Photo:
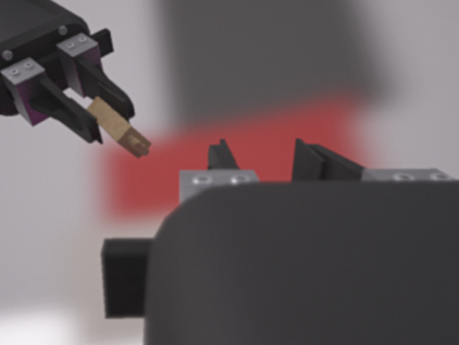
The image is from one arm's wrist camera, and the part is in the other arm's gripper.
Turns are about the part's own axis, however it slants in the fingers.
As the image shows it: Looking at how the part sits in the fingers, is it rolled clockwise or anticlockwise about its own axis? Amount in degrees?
Anticlockwise, 28°
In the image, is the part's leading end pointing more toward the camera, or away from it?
Toward
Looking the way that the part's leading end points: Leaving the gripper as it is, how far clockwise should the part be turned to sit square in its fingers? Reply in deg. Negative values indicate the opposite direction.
-28
